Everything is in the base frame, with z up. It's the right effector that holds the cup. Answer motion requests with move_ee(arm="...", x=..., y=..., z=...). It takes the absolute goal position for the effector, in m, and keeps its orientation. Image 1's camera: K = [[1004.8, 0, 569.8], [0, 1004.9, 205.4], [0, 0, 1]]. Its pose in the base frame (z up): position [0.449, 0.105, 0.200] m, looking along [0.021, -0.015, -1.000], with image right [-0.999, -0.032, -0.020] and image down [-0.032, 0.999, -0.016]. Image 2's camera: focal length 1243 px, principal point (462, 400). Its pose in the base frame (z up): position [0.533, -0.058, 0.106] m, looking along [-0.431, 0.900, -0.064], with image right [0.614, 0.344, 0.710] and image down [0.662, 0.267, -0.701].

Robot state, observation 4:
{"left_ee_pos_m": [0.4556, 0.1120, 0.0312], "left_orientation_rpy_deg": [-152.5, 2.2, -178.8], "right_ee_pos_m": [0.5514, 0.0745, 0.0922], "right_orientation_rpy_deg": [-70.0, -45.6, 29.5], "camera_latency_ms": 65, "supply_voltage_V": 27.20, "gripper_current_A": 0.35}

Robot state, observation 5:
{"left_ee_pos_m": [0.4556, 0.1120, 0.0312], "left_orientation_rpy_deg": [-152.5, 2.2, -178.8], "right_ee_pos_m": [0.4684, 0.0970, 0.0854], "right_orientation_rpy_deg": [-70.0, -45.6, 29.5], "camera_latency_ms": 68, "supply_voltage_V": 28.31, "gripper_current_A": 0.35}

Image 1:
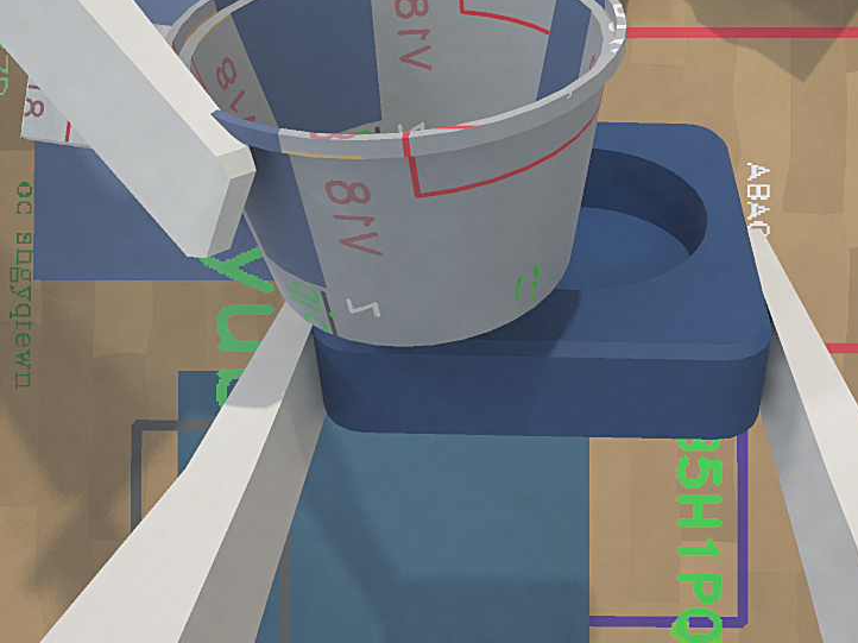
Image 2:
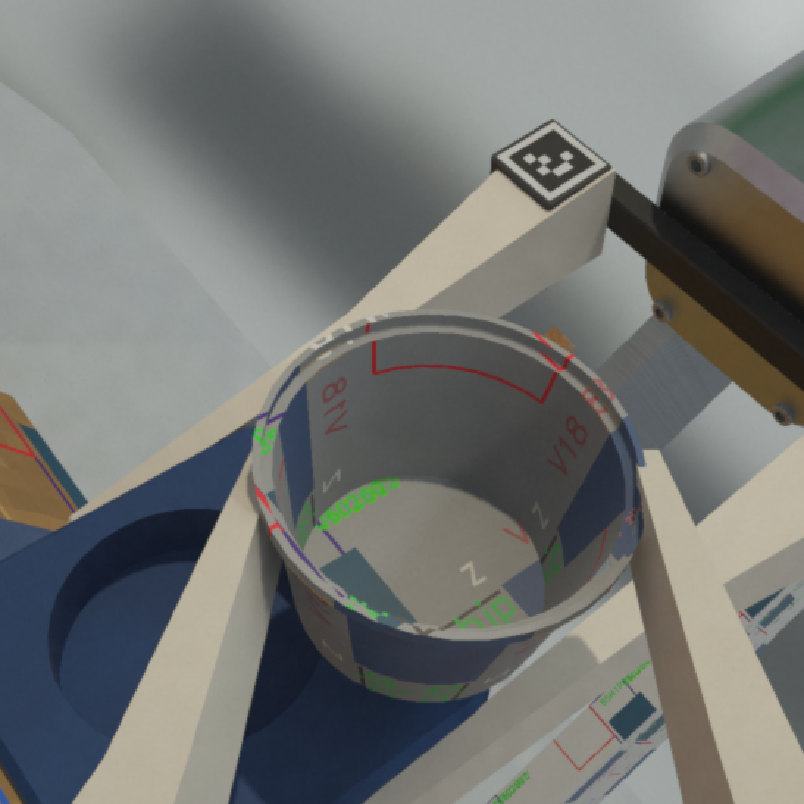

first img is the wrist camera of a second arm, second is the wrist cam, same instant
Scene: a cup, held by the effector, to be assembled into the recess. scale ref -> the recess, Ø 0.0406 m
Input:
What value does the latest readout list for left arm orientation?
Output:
[-152.5, 2.2, -178.8]
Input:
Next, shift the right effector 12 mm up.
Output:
move_ee(arm="right", x=0.4684, y=0.0970, z=0.0974)
